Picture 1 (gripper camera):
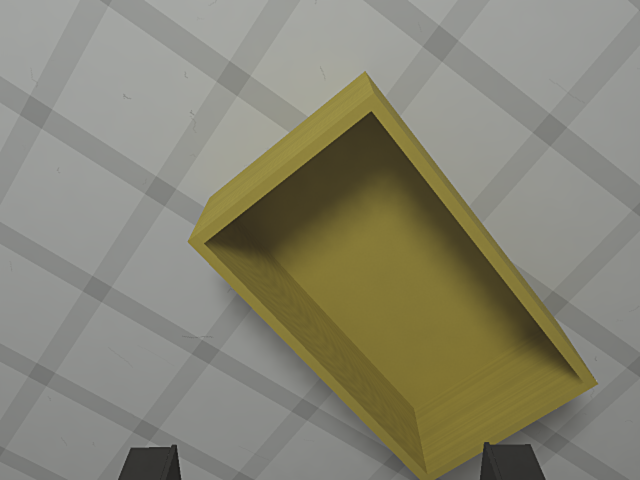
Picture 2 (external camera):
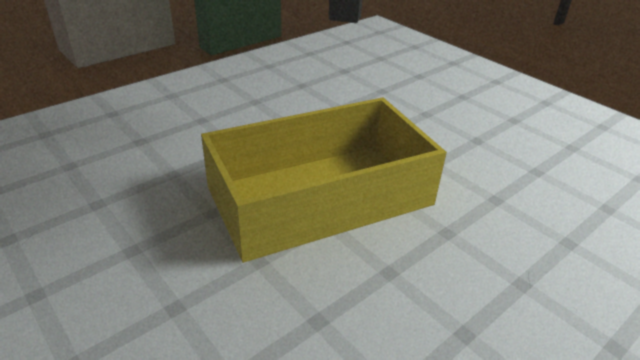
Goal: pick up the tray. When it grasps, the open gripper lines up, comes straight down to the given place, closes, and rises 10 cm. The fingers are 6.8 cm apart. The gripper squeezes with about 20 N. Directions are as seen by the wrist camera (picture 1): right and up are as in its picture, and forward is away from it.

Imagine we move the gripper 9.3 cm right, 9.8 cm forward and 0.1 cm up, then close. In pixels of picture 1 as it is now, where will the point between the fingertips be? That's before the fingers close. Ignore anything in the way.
[570, 374]

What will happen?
It's held firmly, and lifts cleanly.
